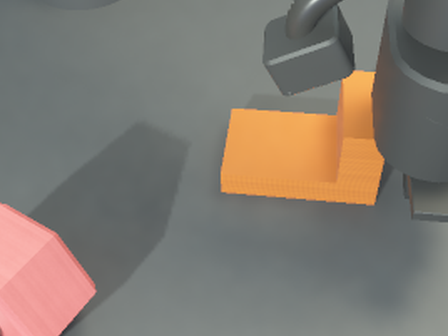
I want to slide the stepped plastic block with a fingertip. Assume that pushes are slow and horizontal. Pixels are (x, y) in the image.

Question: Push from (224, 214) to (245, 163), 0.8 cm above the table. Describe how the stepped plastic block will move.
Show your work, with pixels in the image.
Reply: In the image, it goes mostly up.
The center of mass is at (321, 144). Projected to the push's height, it's at (319, 155).
The push's line passes left of the center of mass.
Pushing up, left of the center of mass, turns it clockwise.
Answer: It slides, and turns clockwise by about 20° (seen from above).
